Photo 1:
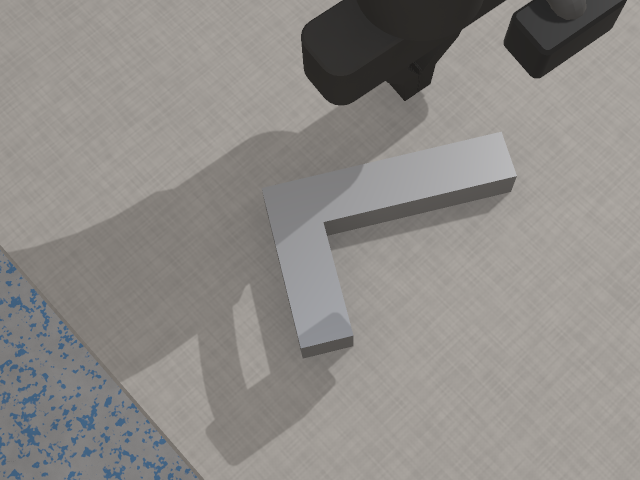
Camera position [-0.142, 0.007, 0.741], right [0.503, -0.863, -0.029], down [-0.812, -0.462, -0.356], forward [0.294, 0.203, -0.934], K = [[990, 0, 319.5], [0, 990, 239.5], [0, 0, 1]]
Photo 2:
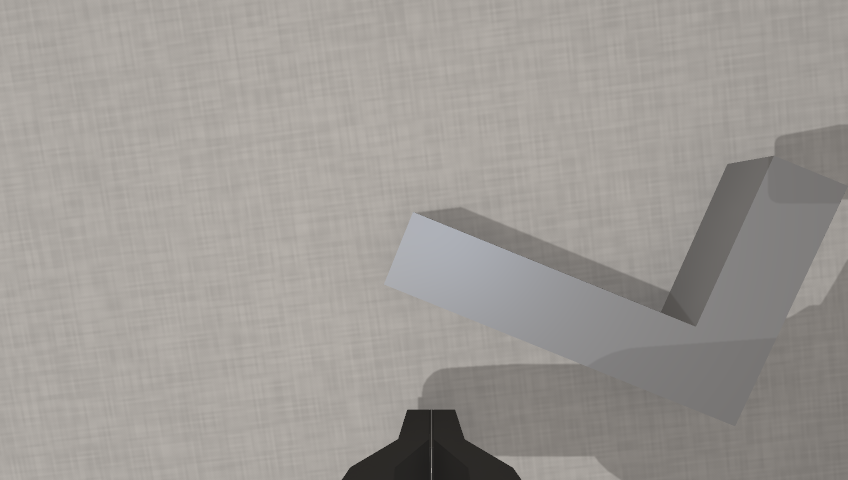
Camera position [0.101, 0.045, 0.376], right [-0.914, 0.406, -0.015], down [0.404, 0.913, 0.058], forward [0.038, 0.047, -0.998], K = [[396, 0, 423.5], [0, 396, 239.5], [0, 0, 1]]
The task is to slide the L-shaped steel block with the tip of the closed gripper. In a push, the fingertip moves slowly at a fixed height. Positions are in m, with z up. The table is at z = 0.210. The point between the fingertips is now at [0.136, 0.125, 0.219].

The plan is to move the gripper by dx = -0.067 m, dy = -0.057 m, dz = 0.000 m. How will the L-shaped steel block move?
It slides, and turns clockwise by about 30° (seen from above).
